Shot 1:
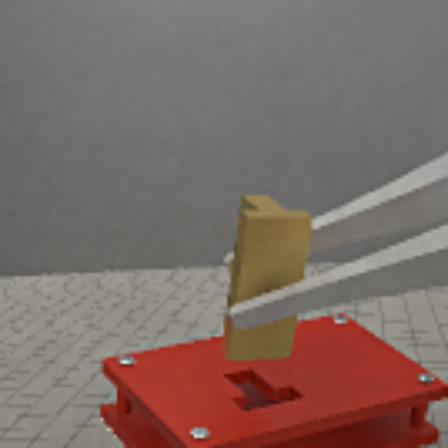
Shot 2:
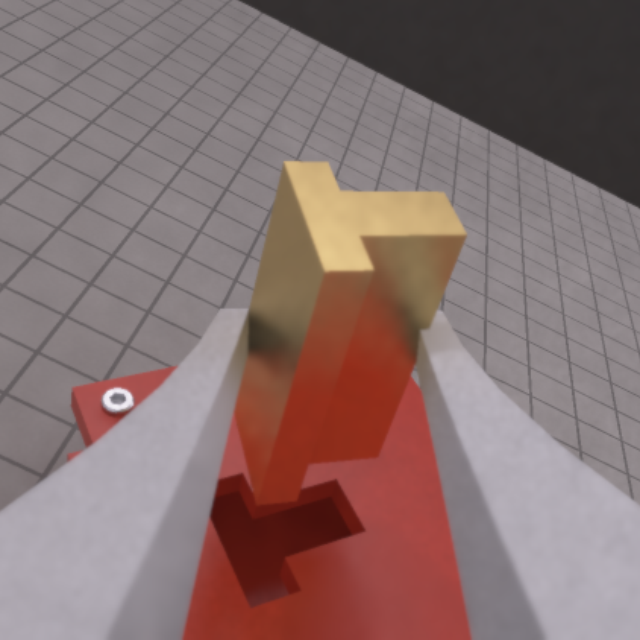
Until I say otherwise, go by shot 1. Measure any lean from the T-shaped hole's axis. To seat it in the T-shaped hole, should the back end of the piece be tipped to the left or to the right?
left

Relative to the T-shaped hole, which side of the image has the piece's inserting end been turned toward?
Left

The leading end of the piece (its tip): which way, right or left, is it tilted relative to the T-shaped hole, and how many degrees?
Left, 2°

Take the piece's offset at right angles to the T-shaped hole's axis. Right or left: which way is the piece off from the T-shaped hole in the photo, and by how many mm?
Left, 4 mm

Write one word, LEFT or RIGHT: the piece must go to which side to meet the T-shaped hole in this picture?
RIGHT

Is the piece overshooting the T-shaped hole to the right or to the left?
left

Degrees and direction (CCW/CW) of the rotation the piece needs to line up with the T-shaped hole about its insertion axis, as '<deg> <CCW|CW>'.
11 CCW

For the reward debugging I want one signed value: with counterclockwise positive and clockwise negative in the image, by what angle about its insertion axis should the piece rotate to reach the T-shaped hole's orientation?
11°
